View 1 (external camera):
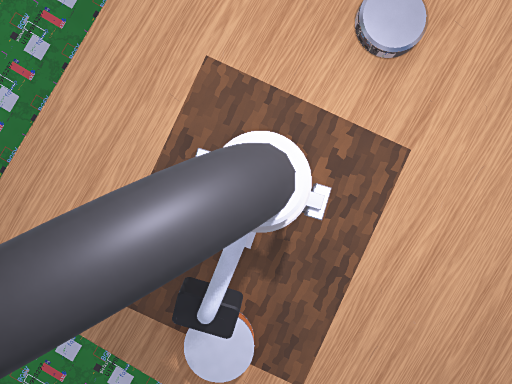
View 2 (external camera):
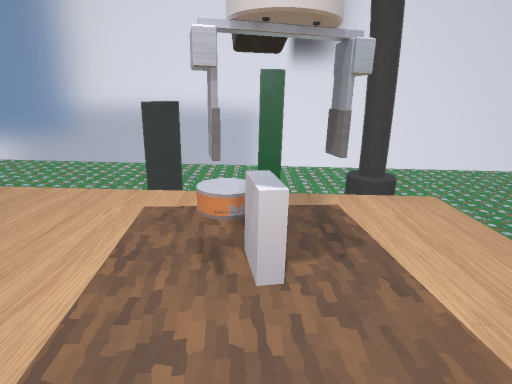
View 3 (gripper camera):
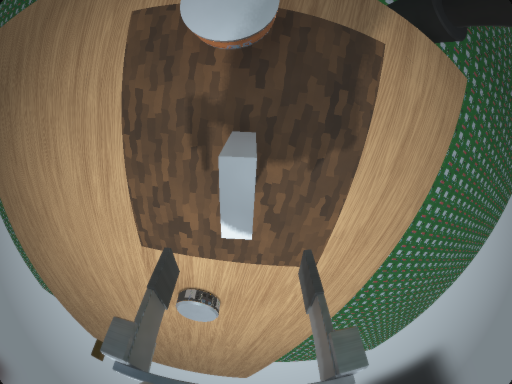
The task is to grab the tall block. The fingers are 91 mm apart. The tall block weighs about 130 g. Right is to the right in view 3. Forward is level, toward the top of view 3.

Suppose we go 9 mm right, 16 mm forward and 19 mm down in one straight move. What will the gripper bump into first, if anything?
Nothing
